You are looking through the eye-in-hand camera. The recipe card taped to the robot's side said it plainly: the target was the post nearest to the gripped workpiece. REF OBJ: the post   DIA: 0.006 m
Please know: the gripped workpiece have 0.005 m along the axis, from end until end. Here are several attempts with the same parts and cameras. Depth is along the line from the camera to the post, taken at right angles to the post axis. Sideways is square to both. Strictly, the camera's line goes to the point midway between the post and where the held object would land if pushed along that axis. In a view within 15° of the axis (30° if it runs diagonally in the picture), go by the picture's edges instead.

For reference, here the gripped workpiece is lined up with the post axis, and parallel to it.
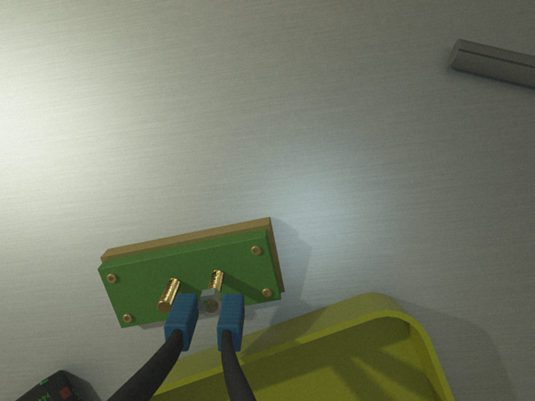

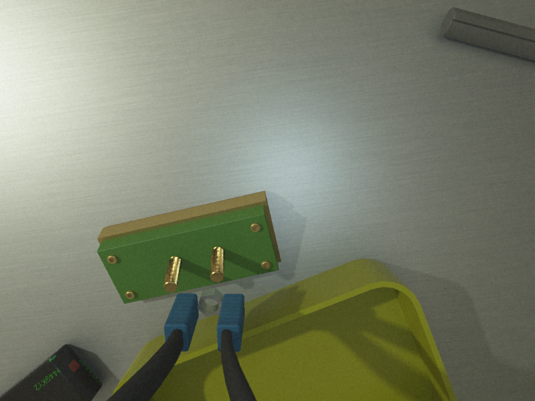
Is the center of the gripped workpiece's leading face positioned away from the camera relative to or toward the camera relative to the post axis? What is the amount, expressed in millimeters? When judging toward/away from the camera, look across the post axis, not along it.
Away, 4 mm
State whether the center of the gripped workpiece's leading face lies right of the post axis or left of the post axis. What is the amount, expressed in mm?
Left, 1 mm
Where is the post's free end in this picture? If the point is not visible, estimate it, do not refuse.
[216, 277]

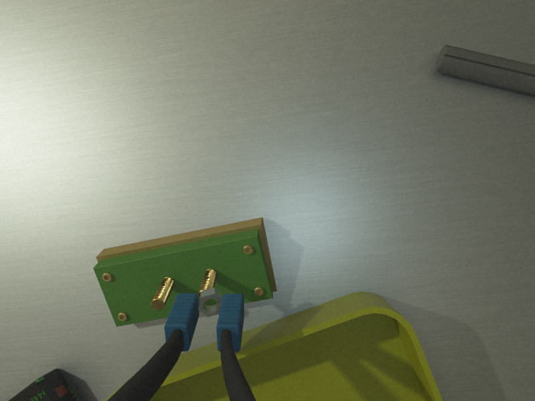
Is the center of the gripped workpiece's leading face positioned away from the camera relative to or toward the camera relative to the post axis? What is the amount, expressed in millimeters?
Toward, 2 mm
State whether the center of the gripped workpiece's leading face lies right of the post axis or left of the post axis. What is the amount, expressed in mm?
Right, 3 mm
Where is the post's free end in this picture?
[204, 296]

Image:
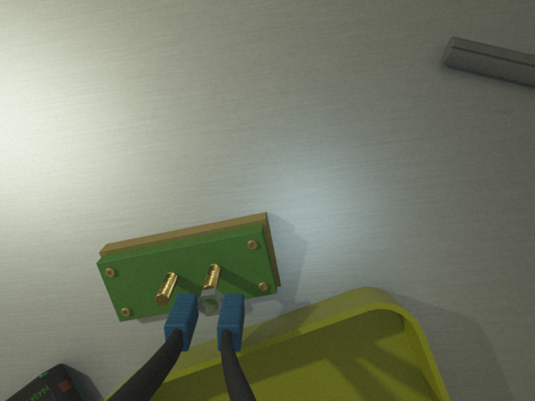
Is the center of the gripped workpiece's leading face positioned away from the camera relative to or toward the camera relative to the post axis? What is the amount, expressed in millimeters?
Away, 1 mm
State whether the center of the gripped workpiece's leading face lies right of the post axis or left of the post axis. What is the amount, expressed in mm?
Right, 2 mm
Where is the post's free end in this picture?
[209, 291]

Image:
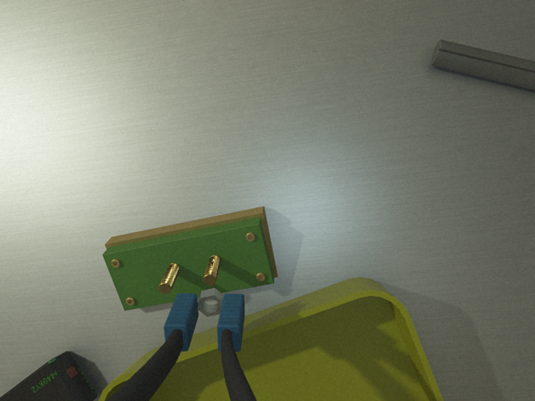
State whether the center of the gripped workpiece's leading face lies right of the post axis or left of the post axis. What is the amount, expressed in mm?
Right, 3 mm
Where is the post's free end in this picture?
[209, 280]

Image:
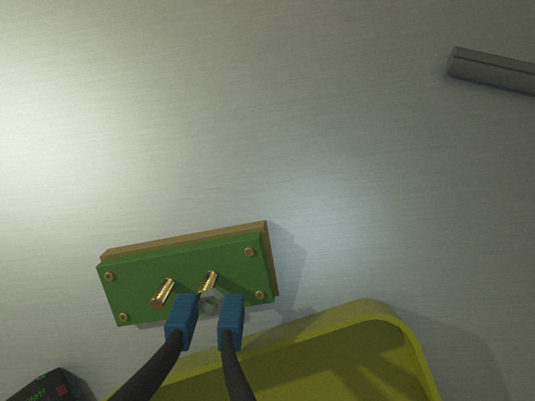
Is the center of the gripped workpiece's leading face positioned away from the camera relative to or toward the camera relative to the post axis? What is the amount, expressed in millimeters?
Toward, 2 mm
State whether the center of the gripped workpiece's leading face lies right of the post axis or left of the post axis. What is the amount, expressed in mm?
Right, 4 mm
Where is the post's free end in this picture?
[203, 297]

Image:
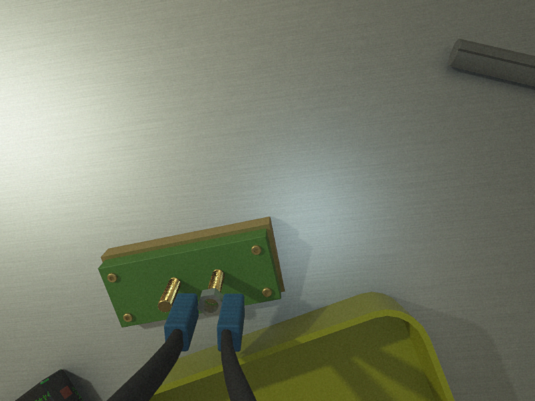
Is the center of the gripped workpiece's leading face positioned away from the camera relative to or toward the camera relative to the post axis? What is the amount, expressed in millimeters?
0 mm
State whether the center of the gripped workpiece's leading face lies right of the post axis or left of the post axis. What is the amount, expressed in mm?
0 mm
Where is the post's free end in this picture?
[212, 297]

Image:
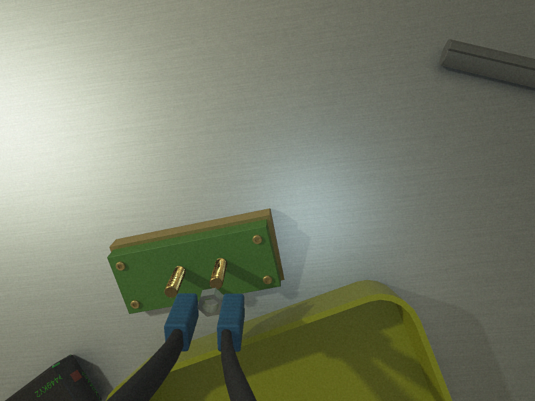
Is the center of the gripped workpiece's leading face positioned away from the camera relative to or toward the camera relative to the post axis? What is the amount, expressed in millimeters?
0 mm
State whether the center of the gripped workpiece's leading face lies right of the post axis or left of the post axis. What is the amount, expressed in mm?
0 mm
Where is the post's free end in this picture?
[216, 283]
